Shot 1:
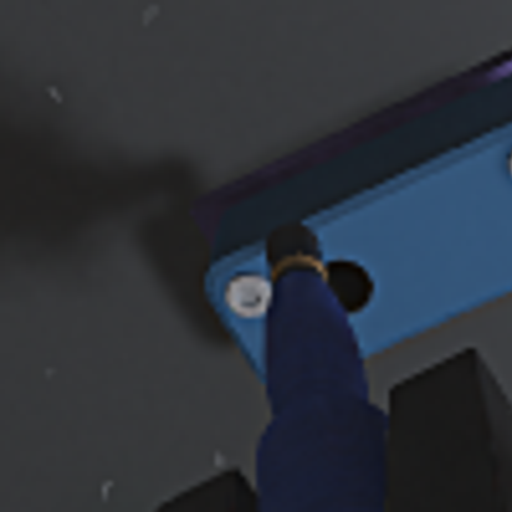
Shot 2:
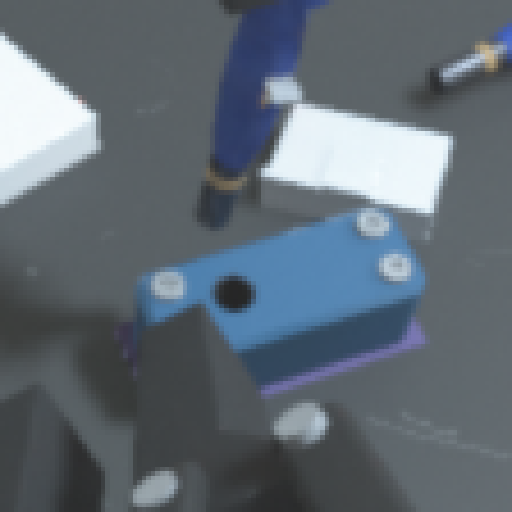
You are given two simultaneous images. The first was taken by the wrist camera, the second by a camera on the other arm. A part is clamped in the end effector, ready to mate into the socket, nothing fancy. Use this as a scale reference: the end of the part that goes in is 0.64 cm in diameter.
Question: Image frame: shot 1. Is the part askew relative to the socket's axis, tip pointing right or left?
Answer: Left

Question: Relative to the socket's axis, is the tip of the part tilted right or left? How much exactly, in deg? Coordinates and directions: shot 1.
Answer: Left, 6.7 degrees

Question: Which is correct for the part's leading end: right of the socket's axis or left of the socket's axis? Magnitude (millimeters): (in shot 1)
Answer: Left, 7 mm

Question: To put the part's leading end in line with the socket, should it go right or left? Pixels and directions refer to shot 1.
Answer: Right

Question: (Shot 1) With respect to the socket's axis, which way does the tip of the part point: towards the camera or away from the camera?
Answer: Away

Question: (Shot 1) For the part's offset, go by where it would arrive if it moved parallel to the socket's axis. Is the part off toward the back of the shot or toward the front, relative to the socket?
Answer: Toward the front

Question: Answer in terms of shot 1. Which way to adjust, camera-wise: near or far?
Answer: Far.
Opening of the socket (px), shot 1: (341, 288)
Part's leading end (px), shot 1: (292, 246)
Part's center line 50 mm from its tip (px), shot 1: (324, 426)
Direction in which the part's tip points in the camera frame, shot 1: [-0.16, -0.40, 0.90]
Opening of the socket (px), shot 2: (233, 293)
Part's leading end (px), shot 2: (211, 216)
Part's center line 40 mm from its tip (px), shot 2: (262, 58)
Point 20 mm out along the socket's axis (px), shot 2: (242, 229)
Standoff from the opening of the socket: 9 mm
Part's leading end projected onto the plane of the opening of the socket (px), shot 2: (208, 245)
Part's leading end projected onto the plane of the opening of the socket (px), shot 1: (297, 216)

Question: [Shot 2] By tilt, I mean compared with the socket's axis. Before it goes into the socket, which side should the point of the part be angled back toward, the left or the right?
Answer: It should be angled back toward the right.

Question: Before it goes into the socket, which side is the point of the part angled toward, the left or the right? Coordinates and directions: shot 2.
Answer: It's angled toward the left.
